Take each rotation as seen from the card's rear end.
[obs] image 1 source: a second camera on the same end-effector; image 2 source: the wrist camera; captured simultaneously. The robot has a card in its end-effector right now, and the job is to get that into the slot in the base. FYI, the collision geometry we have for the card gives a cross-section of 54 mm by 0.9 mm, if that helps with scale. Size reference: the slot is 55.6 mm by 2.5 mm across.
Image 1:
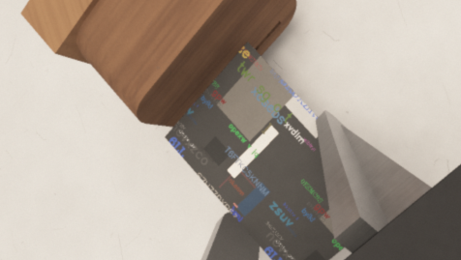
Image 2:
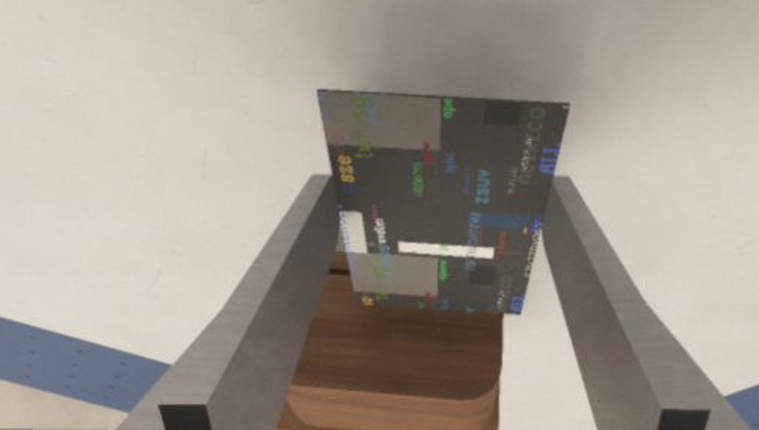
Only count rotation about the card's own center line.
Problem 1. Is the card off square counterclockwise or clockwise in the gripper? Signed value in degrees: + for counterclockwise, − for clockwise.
-4
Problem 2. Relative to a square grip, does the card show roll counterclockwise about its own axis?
No
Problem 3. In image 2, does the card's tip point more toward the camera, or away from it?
Away
